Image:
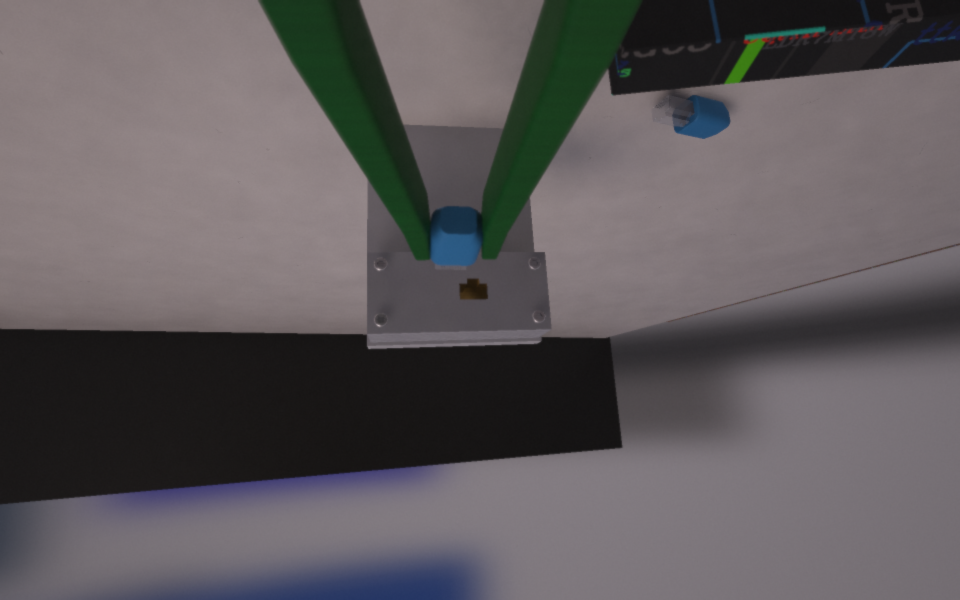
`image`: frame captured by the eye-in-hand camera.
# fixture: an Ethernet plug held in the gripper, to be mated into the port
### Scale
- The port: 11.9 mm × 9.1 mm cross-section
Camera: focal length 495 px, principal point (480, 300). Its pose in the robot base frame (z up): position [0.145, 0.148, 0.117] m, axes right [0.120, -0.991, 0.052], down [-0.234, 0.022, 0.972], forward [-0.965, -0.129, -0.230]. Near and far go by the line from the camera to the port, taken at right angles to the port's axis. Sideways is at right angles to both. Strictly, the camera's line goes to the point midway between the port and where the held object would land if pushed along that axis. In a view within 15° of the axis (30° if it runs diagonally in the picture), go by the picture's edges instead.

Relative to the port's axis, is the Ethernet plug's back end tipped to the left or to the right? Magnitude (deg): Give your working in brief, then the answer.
Tip at (450, 261)
30 mm back along its center line: (456, 230)
If it were straight, that would be at (459, 232)
The difference has a component of 3.4 px to the left
At about 3.12 px/mm, that's 3.4 / 3.12 = 1.1 mm
Its back end leans asin(1.1 / 30) = 2° that way, so its tip points to the right
Answer: 2 deg left
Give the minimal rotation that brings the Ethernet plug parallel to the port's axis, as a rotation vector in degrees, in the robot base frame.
[0, -1, -2]
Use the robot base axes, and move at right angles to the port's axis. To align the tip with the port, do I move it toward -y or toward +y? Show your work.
Move to the right ≈ 12.9 mm, along [-0.03, -0.91, 0.41]
Move further from the camera ≈ -1.3 mm, along [-0.01, -0.41, -0.91]
y: 12.9 × -0.91 + -1.3 × -0.41 = -11.2 mm
Answer: -y
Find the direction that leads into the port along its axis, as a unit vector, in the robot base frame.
[-1.00, 0.03, 0.00]
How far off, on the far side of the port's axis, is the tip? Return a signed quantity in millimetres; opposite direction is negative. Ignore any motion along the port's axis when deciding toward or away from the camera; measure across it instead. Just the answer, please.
1.3
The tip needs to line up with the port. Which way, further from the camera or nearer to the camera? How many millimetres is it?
1.3 mm nearer
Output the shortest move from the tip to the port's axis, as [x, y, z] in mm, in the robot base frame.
[-0.3, -11.2, 6.4]
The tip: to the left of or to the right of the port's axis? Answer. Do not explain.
Left
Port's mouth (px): (473, 291)
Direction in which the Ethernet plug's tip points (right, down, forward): [-0.12, 0.26, 0.96]
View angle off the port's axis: 17 deg
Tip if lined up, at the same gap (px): (481, 277)
